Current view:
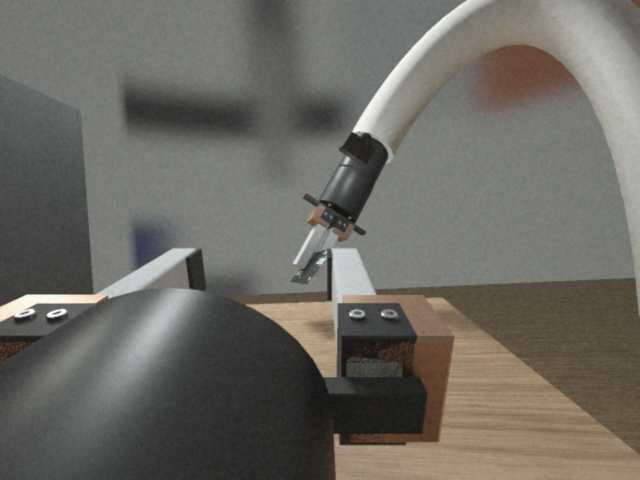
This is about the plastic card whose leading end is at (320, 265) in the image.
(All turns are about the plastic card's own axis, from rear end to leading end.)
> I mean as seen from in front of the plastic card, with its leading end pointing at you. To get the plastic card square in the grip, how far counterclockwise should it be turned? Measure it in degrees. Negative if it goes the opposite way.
10
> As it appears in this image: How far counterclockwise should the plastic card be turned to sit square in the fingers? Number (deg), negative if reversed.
10
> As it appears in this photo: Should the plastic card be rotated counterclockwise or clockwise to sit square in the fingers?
counterclockwise
